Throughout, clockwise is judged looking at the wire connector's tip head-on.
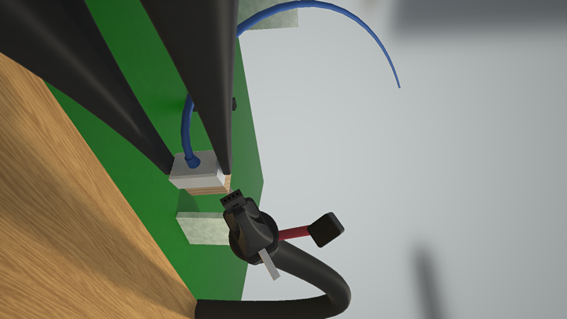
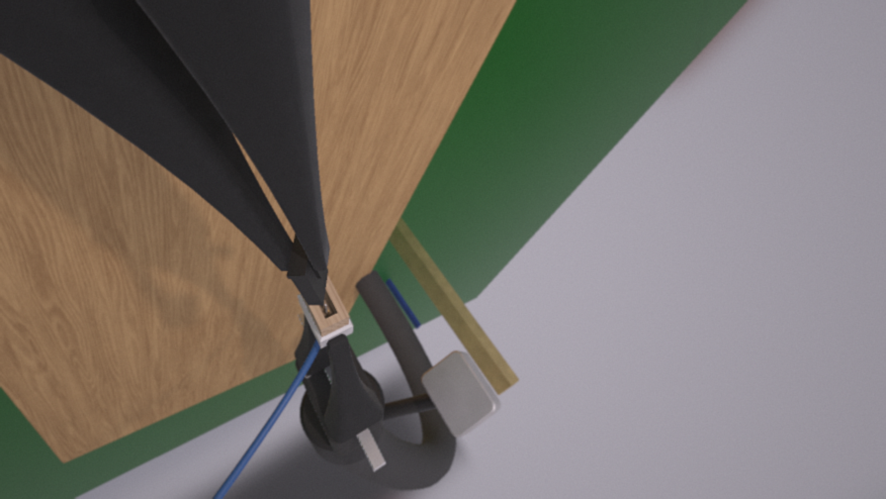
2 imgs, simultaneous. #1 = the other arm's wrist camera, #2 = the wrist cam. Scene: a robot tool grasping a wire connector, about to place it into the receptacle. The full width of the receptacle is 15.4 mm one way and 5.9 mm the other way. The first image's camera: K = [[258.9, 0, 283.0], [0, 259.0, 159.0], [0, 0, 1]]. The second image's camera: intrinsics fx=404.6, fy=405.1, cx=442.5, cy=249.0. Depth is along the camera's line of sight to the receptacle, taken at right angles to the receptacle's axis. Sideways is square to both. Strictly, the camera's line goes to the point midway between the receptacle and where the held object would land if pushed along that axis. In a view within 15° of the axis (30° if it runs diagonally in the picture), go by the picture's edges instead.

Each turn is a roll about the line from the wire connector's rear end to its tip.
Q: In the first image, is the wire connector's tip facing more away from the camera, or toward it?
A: Toward
